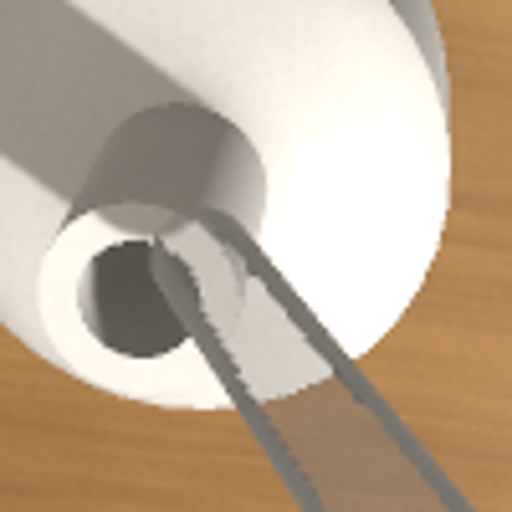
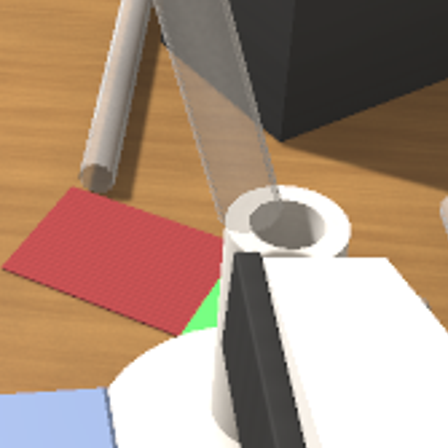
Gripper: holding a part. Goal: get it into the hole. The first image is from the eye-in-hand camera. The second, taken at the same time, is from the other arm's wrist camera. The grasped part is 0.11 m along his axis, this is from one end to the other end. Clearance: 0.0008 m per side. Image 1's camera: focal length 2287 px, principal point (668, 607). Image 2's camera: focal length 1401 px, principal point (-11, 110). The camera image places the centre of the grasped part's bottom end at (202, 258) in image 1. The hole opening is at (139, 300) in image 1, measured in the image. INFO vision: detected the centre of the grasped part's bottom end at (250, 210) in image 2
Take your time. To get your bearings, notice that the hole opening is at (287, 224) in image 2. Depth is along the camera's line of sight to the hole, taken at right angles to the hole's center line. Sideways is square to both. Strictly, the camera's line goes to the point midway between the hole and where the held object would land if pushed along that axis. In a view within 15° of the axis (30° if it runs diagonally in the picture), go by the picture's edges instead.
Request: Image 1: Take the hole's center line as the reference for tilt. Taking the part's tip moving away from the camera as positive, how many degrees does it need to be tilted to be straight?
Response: -7°
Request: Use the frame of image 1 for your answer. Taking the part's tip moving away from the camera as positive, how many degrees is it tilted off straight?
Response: 7°
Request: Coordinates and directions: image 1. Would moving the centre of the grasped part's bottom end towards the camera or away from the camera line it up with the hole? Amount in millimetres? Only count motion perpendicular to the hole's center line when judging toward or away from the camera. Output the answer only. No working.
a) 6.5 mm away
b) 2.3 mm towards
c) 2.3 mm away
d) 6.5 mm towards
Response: a
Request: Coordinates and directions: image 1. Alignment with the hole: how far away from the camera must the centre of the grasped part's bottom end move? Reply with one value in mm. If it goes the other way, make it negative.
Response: 6.5
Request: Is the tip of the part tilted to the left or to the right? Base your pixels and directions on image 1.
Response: The tip is tilted to the left.
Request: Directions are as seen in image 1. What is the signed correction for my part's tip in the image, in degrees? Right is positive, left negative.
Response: 15°
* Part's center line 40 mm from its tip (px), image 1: (345, 456)
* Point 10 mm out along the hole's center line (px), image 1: (122, 345)
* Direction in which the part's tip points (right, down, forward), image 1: [-0.36, -0.39, 0.84]
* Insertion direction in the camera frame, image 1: [-0.09, -0.42, 0.90]
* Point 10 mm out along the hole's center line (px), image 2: (295, 155)
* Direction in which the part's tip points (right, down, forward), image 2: [0.31, 0.77, 0.56]
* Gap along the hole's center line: 6.2 mm
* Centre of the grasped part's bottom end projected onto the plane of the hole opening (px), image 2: (246, 252)
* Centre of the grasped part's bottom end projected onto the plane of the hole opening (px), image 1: (210, 233)
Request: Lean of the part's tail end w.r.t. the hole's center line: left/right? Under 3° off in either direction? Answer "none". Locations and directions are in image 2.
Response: Left
